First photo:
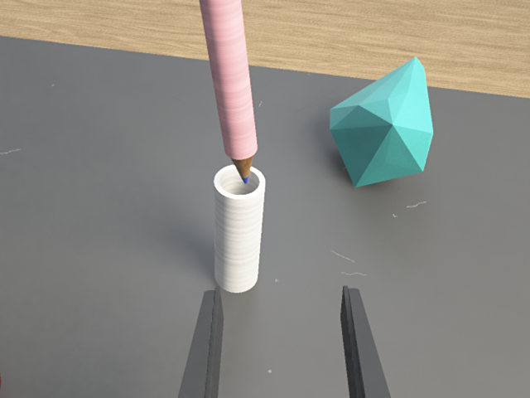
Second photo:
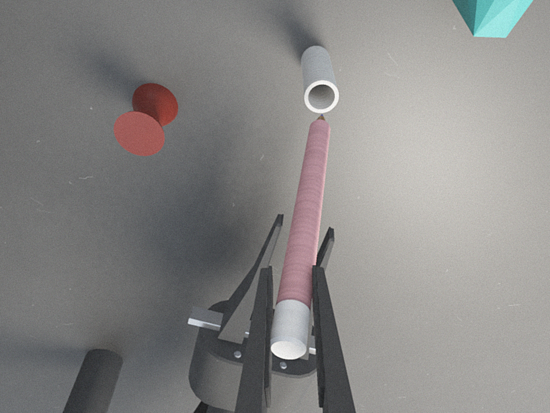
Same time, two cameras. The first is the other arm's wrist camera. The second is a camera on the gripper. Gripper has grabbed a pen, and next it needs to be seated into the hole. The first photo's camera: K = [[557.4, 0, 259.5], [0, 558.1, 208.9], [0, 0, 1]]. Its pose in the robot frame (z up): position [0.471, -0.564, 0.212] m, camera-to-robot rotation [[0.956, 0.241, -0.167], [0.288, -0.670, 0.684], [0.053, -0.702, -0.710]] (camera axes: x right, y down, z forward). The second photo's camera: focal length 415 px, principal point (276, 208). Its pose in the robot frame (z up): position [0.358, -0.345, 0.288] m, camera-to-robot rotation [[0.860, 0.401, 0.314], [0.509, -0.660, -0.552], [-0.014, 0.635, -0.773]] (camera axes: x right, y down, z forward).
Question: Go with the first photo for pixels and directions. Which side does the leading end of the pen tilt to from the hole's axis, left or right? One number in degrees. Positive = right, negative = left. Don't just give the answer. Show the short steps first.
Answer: Leading end at (245, 182)
50 mm back along its center line: (228, 59)
If it were straight, that would be at (251, 55)
The difference has a component of 23.2 px left
At about 3.47 px/mm, that's 23.2 / 3.47 = 6.7 mm
Its tail end leans asin(6.7 / 50) = 8° that way, so its leading end points right
Answer: +8
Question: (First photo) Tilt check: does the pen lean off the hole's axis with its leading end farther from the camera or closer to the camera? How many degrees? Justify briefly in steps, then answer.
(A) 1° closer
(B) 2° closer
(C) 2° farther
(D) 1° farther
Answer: Leading end at (245, 182)
50 mm back along its center line: (228, 59)
If it were straight, that would be at (251, 55)
The difference has a component of 3.3 px closer to the camera
At about 1.8 px/mm, that's 3.3 / 1.8 = 1.8 mm
Its tail end leans asin(1.8 / 50) = 2° that way, so its leading end points farther from the camera
Answer: C
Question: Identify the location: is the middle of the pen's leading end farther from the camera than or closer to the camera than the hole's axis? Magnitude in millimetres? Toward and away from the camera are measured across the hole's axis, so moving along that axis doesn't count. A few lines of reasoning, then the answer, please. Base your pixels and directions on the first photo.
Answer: The first photo: leading end at (245, 182), hole at (239, 181)
The second photo: leading end at (321, 115), hole at (321, 97)
Let g be the gap along the axis, d the offset away from the first photo's camera, and s the offset to the right in the first photo
s ≈ 2.2 mm
In the first photo it looks -0.4 mm out along the axis: 0.74 g + 0.68 d = -0.4
In the second photo it looks 9.4 mm out along the axis: 0.42 g - 0.81 d + 0.41 s = 9.4
Solving: g = 6.2 mm, d = -7.3 mm
Answer: 7.3 mm closer
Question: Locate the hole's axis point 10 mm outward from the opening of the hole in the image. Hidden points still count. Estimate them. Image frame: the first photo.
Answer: (240, 160)
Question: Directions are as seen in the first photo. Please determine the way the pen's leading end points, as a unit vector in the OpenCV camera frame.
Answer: [0.08, 0.68, 0.73]
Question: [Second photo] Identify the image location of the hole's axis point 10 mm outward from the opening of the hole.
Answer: (322, 105)
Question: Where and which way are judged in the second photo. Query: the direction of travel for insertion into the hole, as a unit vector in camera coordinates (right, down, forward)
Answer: [0.01, -0.63, 0.77]
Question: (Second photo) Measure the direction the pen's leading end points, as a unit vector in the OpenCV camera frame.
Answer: [0.15, -0.63, 0.76]
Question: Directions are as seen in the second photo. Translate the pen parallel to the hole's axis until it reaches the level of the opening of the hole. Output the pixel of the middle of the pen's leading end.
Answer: (321, 109)
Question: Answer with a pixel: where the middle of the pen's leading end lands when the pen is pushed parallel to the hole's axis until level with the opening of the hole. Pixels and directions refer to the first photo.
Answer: (245, 195)
